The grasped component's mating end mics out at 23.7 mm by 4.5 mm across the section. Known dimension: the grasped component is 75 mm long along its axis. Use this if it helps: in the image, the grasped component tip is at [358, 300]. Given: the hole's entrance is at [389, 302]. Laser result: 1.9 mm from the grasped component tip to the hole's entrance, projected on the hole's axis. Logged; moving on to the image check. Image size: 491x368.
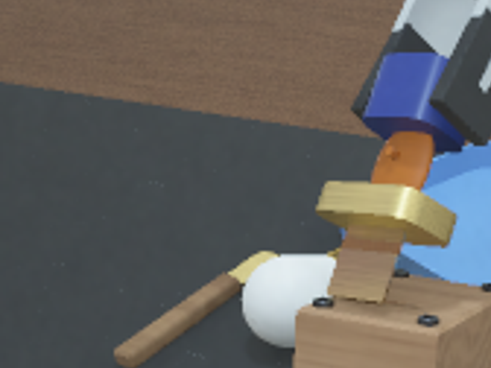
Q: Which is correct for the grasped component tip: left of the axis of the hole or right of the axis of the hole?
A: left

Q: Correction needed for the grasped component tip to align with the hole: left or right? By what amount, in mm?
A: right, 9.0 mm

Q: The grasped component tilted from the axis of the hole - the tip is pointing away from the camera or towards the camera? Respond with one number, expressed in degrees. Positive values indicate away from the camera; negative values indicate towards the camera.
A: -23

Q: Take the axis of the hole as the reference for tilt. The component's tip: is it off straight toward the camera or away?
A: Toward, by 23°.

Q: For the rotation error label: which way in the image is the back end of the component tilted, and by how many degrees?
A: Right, 14°

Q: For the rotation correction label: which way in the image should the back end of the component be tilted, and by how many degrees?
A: Left, 14°

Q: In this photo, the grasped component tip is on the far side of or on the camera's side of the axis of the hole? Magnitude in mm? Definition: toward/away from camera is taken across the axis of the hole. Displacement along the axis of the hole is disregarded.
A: Can't tell exactly from this view: somewhere between 16.0 mm to the camera's side and 1.0 mm to the camera's side. I'd look again from closer, or from another side.

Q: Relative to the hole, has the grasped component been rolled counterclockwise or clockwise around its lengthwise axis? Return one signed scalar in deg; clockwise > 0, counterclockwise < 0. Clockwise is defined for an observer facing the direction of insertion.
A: 20

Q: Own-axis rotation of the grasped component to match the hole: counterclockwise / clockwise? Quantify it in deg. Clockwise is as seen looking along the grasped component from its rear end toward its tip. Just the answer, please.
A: counterclockwise, 20 degrees

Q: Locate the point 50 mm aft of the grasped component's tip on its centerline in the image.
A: [408, 146]

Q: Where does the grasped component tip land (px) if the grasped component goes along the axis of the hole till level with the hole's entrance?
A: [358, 306]

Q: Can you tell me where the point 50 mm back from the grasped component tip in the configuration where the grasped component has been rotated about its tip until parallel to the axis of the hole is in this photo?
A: [367, 129]

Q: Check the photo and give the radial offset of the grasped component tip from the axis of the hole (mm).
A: 11.2 mm
